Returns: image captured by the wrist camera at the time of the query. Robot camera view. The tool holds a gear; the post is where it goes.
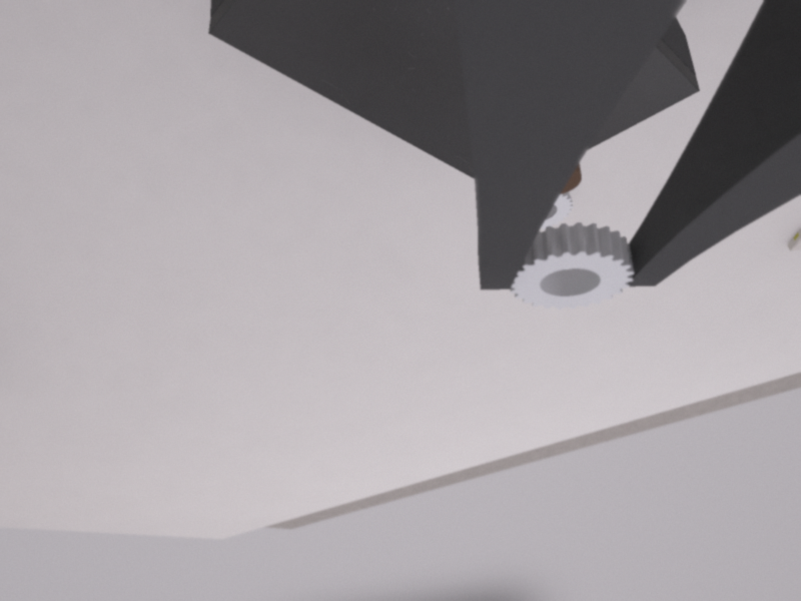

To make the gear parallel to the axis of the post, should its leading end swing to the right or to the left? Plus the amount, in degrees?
Left, 1.8°

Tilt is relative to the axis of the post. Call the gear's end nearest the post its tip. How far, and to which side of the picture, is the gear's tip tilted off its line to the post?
1.8° to the right

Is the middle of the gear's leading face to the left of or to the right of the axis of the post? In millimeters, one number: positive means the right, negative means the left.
0.5

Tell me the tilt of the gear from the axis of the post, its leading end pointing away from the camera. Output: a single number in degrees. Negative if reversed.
4.8

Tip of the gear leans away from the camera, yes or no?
Yes
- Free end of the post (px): (554,182)
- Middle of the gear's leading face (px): (567,255)
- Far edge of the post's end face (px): (556,195)
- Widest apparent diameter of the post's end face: 54 px
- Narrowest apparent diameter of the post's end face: 28 px
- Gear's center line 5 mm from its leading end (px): (568,274)
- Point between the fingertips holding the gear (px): (564,275)
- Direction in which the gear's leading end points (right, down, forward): [0.03, -0.89, 0.45]
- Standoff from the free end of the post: 19.8 mm
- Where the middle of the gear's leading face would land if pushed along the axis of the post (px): (556,182)
